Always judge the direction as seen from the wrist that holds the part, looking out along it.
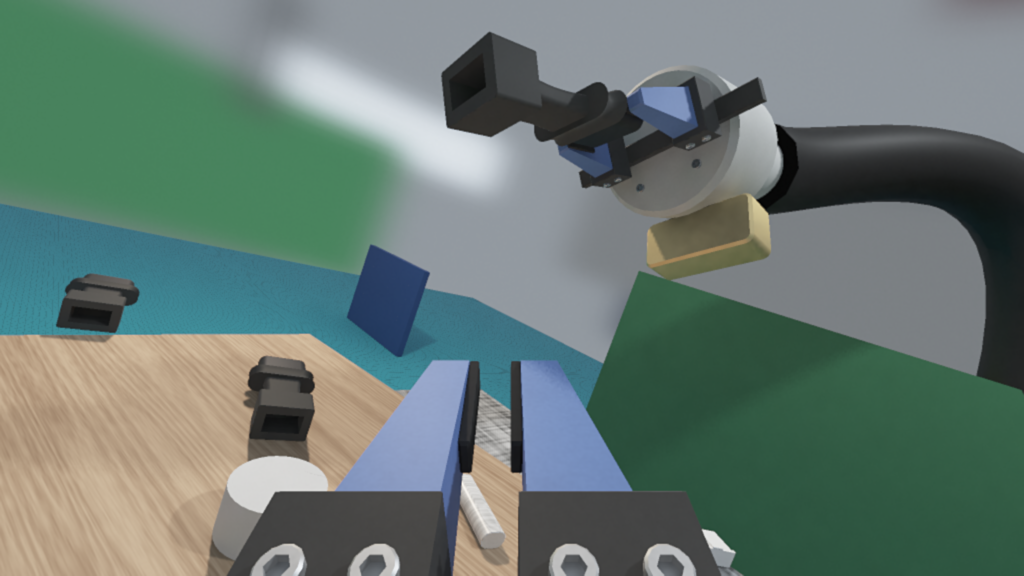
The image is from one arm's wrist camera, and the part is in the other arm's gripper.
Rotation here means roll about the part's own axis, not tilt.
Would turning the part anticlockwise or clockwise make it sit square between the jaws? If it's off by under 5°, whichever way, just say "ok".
clockwise

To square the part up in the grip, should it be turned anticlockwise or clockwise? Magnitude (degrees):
7° clockwise
